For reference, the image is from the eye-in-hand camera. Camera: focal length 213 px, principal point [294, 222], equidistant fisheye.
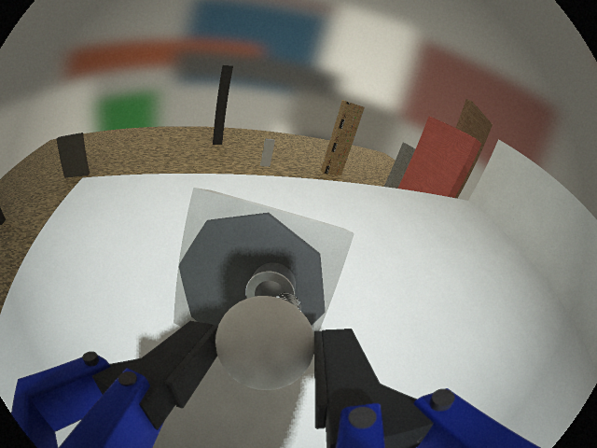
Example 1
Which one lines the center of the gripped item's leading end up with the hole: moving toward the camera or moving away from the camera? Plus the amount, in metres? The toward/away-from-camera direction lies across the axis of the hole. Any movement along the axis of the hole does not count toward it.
0.002 m toward

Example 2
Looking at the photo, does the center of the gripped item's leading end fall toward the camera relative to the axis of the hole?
No

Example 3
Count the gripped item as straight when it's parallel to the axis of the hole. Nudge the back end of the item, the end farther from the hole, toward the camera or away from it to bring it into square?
Away from it

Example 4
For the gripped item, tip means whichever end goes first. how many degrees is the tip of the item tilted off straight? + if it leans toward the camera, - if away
-3°

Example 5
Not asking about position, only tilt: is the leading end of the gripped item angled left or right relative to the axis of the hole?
Right

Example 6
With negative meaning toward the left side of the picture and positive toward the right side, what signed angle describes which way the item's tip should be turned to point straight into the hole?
-9°
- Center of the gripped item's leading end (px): [286, 306]
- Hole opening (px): [269, 295]
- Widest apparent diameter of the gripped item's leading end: 30 px
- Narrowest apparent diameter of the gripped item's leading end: 26 px
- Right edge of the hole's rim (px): [284, 298]
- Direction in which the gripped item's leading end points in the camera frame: [0.17, 0.00, 0.98]
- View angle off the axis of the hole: 25°
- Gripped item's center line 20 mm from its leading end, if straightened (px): [283, 330]
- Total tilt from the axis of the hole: 10°
